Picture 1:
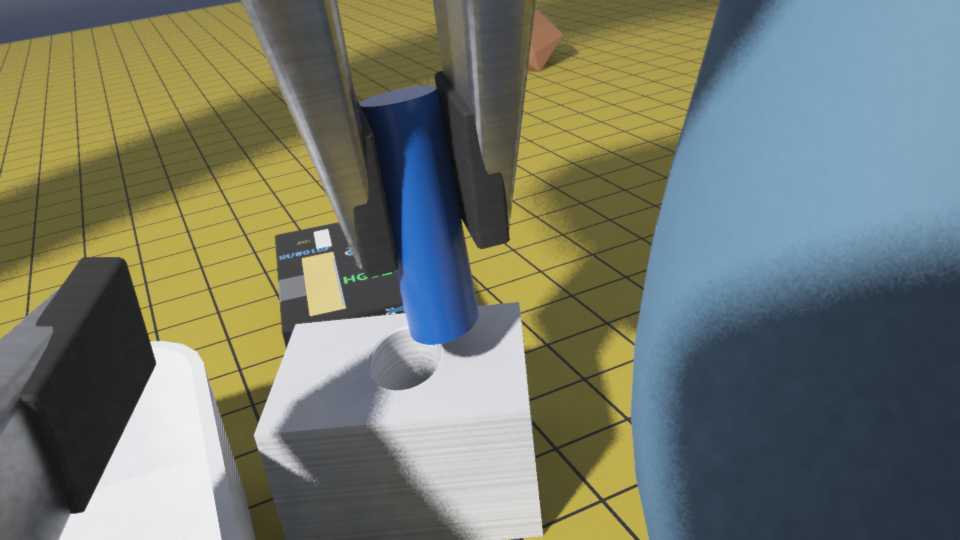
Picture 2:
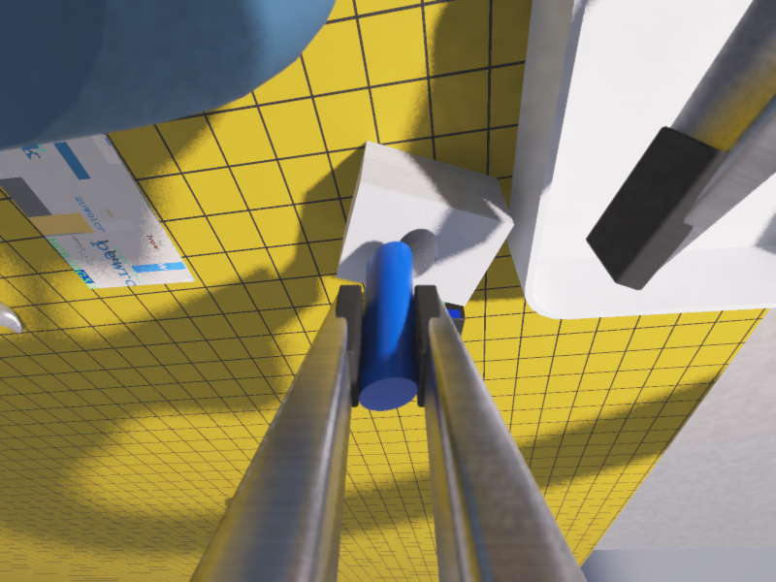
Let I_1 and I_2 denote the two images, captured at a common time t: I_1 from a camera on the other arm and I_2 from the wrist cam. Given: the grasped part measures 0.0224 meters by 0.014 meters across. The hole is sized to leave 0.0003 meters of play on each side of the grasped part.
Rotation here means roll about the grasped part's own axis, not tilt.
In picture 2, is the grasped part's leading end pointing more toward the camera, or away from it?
away
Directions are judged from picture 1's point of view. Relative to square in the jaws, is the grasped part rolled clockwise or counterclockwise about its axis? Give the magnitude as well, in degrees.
clockwise, 19.6 deg
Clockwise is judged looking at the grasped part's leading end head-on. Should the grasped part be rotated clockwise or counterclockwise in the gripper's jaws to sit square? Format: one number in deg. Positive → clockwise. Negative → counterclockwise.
19.6
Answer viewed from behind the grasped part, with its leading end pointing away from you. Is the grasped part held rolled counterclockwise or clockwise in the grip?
clockwise
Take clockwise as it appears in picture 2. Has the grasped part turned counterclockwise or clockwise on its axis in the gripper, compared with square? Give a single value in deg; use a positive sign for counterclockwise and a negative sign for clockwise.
-19.6
